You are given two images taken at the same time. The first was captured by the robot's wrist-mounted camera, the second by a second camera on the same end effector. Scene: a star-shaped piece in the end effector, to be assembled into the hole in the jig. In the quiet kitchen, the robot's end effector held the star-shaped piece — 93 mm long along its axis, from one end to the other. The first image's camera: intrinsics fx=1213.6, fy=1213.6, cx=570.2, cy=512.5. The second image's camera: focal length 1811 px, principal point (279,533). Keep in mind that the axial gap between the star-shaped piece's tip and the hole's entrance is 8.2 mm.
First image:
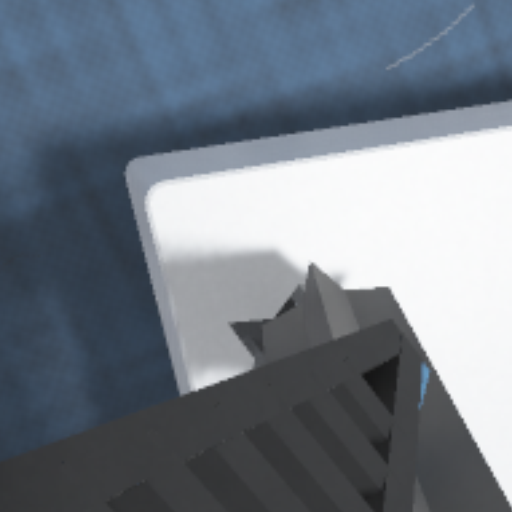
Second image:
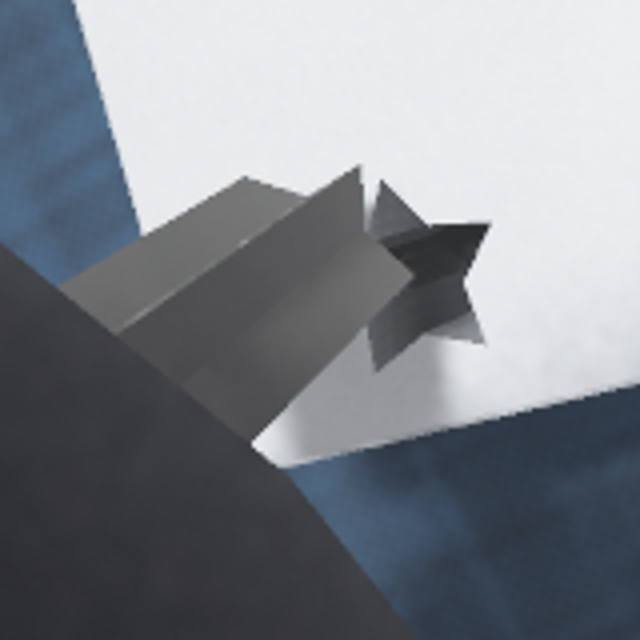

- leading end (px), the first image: (332,325)
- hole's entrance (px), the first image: (292,351)
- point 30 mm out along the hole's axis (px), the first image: (344,412)
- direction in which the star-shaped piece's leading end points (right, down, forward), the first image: [-0.25, -0.37, 0.90]
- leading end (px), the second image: (315,252)
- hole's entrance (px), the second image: (408,279)
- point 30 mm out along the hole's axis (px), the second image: (271,331)
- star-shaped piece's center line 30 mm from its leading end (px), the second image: (179,362)
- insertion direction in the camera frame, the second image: [0.36, -0.24, 0.90]
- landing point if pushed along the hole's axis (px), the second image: (350,242)
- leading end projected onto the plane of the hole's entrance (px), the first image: (319,313)
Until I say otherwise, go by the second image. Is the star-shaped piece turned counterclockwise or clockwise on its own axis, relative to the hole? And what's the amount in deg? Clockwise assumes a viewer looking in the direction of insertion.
counterclockwise, 26°
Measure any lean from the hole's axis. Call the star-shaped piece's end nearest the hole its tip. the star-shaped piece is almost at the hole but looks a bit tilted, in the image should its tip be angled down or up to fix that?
its tip should be angled down.
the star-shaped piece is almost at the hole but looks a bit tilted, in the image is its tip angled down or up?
its tip is angled up.
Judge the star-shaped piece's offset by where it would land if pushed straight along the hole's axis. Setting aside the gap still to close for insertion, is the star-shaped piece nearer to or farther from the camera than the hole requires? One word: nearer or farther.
farther
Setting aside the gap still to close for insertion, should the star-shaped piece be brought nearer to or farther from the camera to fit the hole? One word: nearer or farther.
nearer
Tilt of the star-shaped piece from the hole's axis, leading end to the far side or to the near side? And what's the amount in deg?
far side, 1°
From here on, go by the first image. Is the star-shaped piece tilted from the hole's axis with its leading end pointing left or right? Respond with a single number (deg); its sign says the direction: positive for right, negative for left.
7
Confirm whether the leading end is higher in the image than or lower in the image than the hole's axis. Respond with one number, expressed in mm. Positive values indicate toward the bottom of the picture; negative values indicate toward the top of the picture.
-4.3
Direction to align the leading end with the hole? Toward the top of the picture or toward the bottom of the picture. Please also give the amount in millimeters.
down, 4.3 mm
